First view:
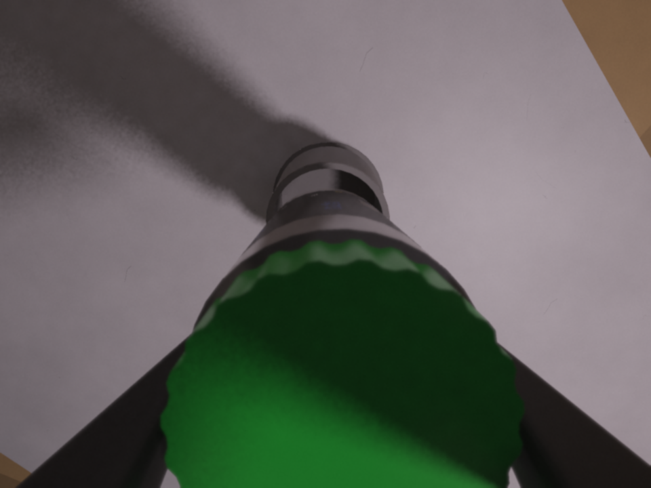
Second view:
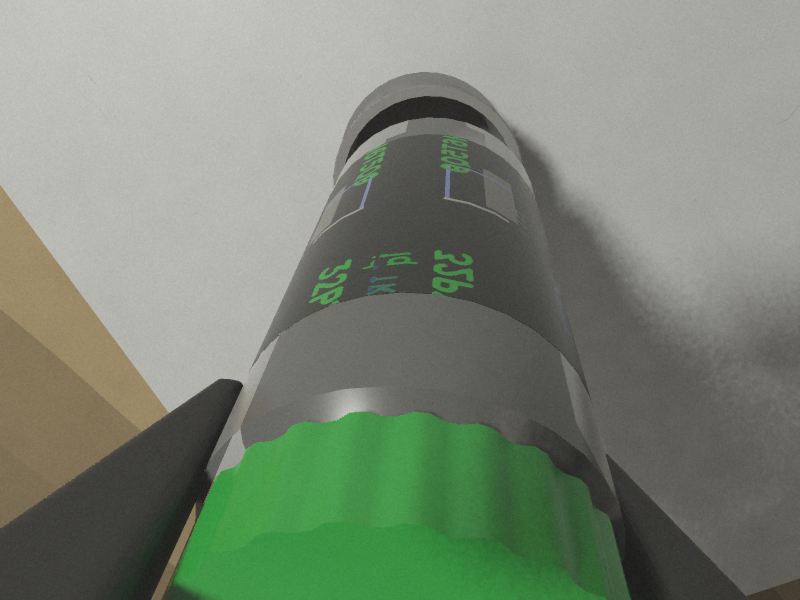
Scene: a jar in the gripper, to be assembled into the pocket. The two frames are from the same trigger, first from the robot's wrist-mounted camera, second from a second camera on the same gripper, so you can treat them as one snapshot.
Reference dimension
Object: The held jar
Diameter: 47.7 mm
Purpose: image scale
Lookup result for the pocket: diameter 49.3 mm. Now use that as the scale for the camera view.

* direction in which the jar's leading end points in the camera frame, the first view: [-0.02, -0.20, 0.98]
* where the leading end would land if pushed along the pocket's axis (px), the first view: (327, 222)
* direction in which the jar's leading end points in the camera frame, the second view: [0.08, -0.53, 0.85]
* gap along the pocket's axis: 0.033 m
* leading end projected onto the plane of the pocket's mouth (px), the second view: (428, 187)
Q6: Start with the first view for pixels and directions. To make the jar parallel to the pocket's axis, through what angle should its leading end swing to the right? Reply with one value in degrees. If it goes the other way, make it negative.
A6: 1.3
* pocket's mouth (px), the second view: (428, 186)
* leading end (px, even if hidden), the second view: (432, 216)
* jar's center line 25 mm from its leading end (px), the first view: (328, 270)
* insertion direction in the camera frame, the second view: [0.01, -0.38, 0.93]
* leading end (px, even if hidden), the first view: (327, 252)
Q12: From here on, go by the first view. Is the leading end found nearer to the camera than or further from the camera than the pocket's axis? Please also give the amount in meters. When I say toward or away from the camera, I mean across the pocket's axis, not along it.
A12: 0.000 m
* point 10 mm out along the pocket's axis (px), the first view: (327, 231)
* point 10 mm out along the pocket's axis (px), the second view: (429, 193)
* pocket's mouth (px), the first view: (327, 223)
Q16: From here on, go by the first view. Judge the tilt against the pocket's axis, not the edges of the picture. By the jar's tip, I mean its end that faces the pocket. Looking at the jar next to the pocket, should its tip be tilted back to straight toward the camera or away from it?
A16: Its tip should be tilted back toward the camera.
